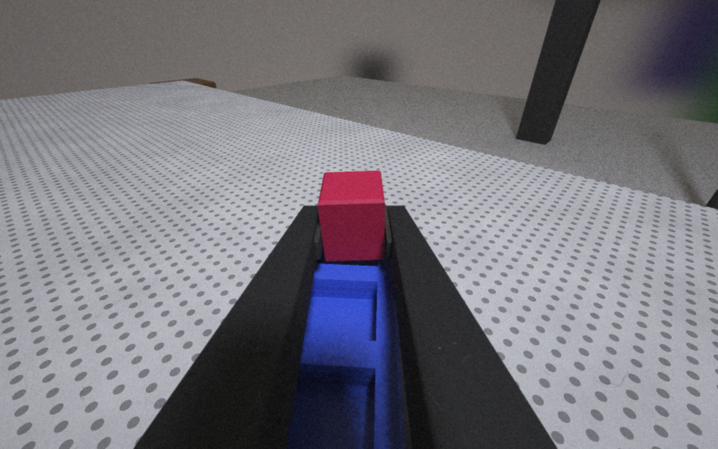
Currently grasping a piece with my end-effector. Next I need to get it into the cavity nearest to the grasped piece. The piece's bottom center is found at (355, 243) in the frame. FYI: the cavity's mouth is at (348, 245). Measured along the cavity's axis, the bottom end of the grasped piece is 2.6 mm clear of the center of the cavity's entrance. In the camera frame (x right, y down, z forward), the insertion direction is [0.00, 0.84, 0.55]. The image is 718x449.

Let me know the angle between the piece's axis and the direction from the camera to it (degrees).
49.3°
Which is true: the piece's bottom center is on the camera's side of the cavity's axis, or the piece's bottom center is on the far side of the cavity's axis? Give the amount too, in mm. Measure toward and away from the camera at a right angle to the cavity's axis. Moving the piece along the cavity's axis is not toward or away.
Camera's side, 2 mm
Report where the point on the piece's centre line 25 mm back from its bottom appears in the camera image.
(351, 187)
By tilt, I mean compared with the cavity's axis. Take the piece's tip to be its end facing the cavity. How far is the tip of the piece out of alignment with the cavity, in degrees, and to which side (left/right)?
2.3 degrees, right
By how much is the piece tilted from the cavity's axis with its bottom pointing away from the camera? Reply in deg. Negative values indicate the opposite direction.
3.8
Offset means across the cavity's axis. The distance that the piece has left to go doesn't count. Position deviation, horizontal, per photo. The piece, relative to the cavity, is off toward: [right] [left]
Right
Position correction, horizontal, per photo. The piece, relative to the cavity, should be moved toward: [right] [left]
Left
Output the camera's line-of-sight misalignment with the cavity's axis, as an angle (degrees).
52.7°
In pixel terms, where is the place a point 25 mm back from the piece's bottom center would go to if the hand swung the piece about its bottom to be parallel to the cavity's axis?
(354, 185)
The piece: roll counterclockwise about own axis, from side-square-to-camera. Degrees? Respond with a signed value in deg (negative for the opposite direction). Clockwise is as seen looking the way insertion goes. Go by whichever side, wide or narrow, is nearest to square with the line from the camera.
-2.8
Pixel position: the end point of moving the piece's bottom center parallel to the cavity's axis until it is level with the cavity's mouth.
(355, 248)
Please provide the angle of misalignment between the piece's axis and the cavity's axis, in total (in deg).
4.5°
